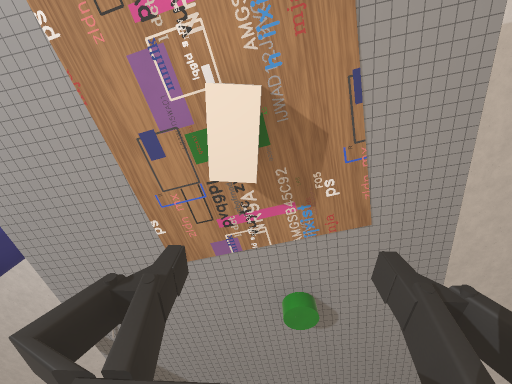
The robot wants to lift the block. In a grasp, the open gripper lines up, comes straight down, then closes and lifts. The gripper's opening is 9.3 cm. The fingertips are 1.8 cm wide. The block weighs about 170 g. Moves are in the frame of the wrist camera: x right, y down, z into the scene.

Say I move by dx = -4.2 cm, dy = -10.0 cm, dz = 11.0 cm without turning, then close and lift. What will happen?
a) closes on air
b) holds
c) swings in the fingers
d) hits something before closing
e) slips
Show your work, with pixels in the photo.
Open fingertips: [178, 124] and [272, 125]
Their height above the table: 2.2 cm
Way in: clear.
The fingers overlap it by 2.8 cm from their tips.
Width at the pads: 4.5 cm
Once gripped, the pads press on it head-on.
Weight: about 170 g
Center of mass: [236, 132], 0.6 cm horizontally from the middle of where it's gripped
The pads can hold that.
Answer: b

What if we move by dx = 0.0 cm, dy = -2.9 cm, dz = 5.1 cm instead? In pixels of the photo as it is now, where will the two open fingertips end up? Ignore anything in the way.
[208, 197] and [337, 201]

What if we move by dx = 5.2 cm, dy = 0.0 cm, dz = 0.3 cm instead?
[289, 257] and [475, 263]

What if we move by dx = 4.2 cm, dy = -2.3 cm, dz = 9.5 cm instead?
[263, 204] and [366, 206]

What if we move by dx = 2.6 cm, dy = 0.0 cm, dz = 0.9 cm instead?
[240, 254] and [414, 259]

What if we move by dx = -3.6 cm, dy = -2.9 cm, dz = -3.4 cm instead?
[56, 205] and [322, 212]

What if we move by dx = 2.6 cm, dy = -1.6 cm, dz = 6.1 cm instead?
[244, 215] and [367, 218]

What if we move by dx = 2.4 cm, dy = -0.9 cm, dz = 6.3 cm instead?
[242, 223] and [363, 226]

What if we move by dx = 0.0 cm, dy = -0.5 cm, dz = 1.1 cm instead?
[192, 244] and [364, 249]
